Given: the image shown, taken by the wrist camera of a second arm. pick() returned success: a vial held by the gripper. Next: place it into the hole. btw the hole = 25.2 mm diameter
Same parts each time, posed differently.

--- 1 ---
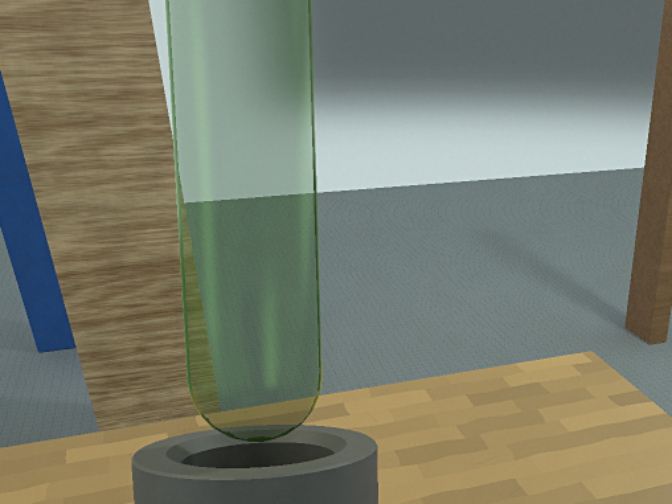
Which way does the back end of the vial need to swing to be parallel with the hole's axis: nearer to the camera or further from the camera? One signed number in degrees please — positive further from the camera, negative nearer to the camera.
0.0
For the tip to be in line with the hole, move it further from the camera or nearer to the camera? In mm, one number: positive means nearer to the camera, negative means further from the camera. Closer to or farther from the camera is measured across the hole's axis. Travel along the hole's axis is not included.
0.0
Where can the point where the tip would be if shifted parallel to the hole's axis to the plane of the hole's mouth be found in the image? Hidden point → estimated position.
(259, 446)
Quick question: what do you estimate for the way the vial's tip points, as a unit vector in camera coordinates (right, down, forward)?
[0.00, 0.99, 0.16]

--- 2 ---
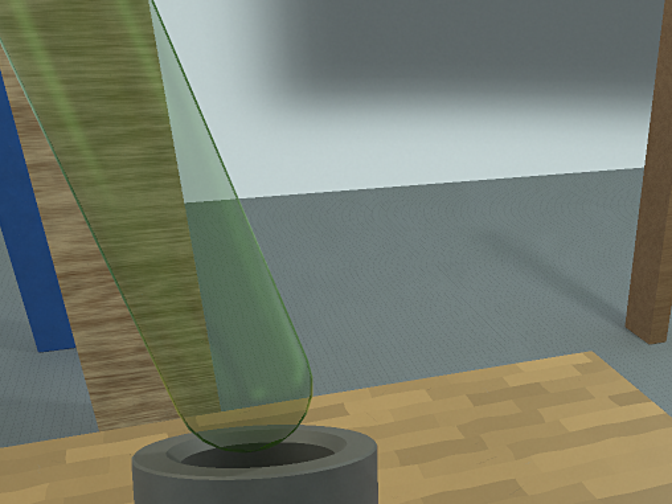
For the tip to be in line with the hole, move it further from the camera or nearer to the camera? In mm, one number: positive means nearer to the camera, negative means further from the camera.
-5.9
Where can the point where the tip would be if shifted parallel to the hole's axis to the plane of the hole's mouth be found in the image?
(271, 453)
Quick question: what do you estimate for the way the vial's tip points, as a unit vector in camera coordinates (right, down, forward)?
[0.35, 0.91, 0.22]

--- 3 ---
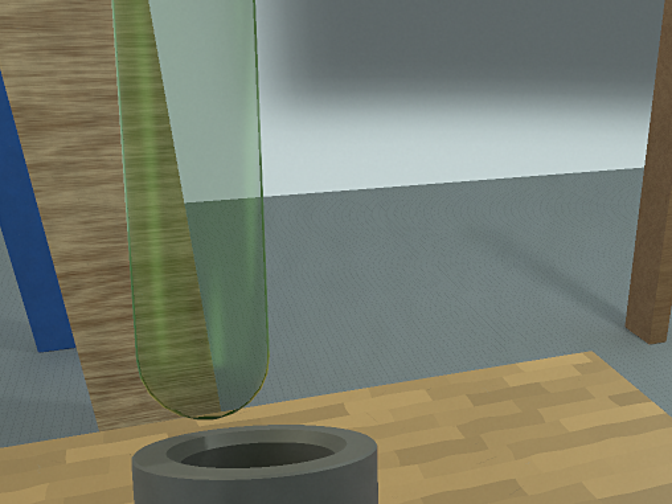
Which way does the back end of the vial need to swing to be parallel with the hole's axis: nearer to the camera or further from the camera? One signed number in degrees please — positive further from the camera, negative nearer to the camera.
0.0
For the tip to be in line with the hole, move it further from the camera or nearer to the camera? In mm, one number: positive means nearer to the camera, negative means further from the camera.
7.1
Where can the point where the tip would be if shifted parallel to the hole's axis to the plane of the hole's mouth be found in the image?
(209, 441)
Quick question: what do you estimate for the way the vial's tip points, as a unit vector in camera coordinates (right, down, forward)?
[0.00, 0.99, 0.16]

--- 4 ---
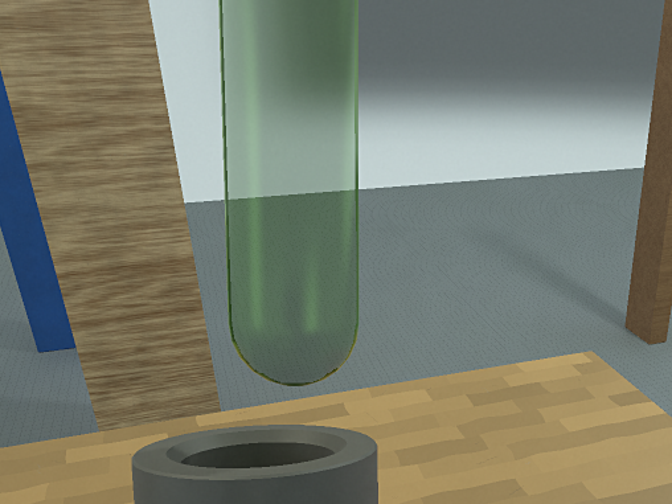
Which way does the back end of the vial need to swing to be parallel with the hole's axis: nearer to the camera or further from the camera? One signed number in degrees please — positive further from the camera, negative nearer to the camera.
0.6
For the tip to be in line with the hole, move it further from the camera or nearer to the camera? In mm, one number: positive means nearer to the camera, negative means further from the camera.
2.5
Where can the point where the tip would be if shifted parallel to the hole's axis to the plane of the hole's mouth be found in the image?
(297, 441)
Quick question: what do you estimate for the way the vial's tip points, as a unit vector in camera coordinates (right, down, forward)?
[-0.02, 0.99, 0.16]

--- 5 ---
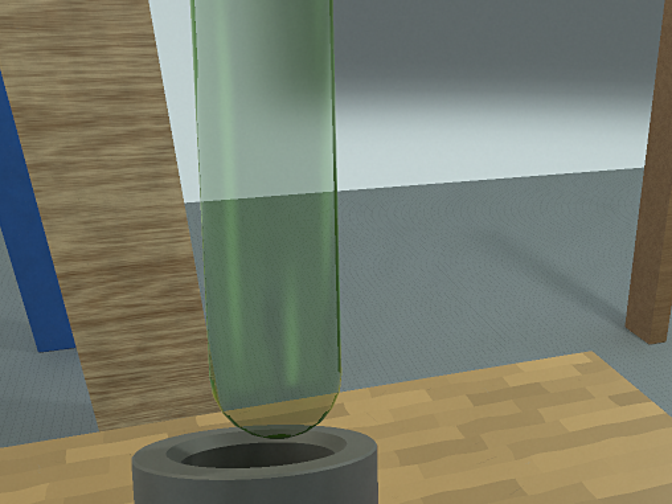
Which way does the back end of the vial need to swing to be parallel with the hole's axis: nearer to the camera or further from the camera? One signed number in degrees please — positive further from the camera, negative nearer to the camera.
0.2
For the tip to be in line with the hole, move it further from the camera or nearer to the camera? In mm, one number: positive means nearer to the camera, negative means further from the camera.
1.1
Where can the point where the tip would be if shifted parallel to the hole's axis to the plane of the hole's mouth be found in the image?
(279, 444)
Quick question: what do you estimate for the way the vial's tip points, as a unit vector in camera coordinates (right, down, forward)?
[0.00, 0.99, 0.16]

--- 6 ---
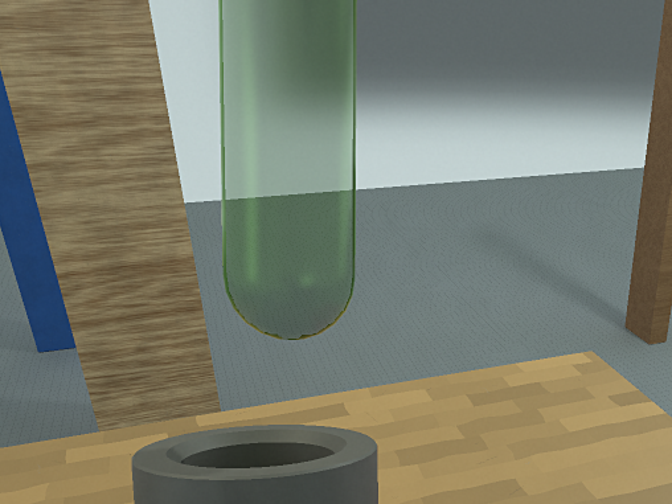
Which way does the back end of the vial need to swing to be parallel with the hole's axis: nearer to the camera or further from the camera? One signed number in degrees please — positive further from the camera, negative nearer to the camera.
-1.6
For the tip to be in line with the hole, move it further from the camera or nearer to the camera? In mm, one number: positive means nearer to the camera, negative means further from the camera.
1.9
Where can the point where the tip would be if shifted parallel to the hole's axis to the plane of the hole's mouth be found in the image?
(294, 442)
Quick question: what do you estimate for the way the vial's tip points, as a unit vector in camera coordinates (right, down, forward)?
[-0.02, 0.99, 0.12]

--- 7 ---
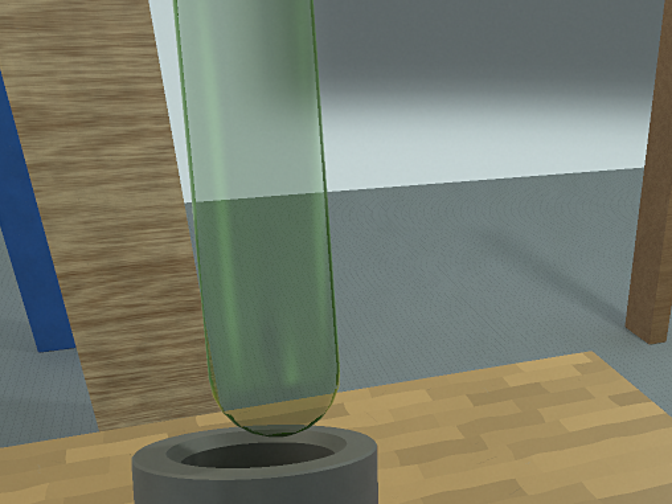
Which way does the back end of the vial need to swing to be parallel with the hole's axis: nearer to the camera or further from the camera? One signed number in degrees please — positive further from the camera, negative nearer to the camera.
-2.1
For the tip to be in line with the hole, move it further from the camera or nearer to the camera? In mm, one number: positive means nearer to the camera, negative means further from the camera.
1.4
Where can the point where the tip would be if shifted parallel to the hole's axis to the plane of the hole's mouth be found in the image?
(281, 443)
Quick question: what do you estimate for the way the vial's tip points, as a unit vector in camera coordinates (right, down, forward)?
[0.05, 0.99, 0.13]

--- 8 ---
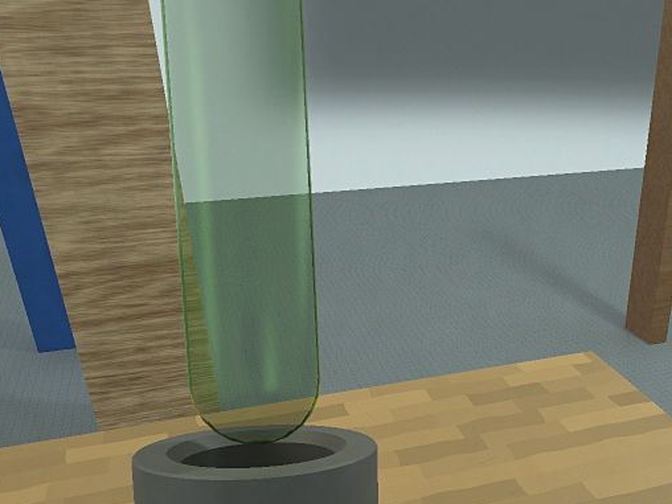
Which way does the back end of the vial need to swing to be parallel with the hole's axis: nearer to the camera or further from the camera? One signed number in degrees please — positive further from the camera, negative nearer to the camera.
-1.4
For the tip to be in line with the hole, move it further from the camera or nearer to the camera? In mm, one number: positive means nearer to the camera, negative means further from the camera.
2.3
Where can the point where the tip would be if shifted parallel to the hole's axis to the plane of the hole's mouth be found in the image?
(259, 443)
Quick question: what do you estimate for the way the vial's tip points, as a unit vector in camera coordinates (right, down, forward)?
[0.02, 0.99, 0.14]
